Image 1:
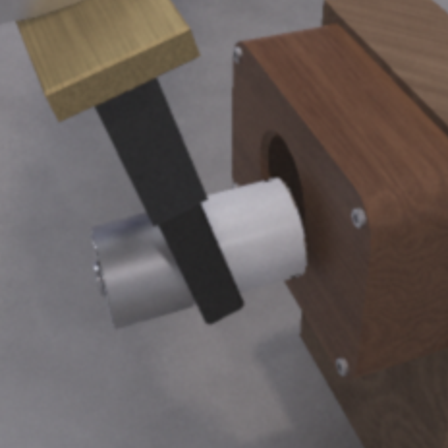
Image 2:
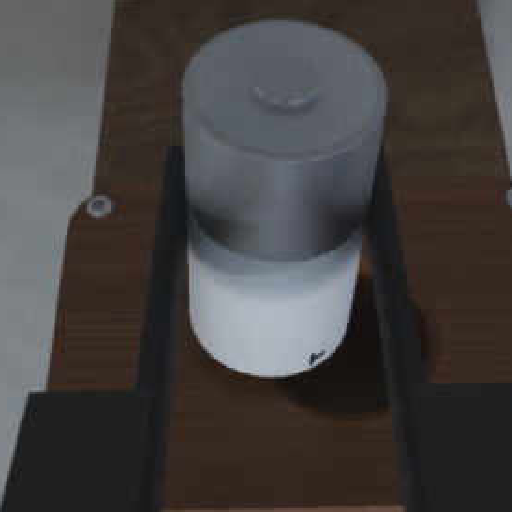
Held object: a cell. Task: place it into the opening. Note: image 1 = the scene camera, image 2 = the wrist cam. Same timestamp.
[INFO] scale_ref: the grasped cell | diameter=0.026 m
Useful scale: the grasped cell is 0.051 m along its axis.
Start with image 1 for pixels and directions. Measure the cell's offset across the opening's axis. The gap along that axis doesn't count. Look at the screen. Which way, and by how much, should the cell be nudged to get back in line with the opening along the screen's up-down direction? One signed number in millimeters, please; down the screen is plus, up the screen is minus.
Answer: -11 mm
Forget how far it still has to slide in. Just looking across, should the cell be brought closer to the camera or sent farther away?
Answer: farther away
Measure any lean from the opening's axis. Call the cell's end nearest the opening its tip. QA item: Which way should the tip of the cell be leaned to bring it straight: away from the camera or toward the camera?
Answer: The tip should be leaned 5.4° away from the camera.
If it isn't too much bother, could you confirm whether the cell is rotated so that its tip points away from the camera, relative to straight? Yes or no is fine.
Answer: No
